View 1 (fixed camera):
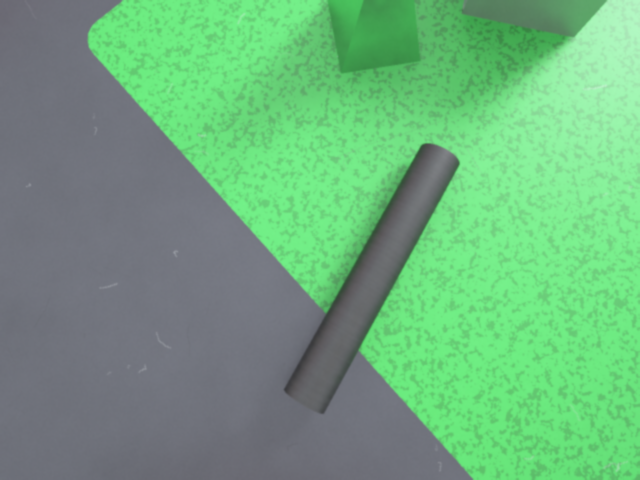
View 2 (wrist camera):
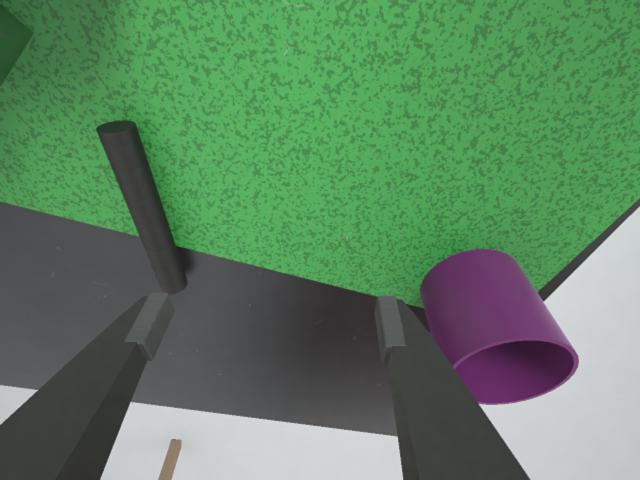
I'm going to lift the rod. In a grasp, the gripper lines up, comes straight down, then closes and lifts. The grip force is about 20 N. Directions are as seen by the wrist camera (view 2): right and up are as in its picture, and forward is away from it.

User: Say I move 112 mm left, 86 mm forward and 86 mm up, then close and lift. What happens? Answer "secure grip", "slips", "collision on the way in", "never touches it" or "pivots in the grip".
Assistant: secure grip

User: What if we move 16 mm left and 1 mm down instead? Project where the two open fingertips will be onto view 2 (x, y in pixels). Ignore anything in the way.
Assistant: [129, 303] and [332, 306]

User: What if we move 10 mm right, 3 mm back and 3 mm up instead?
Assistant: [196, 294] and [403, 296]
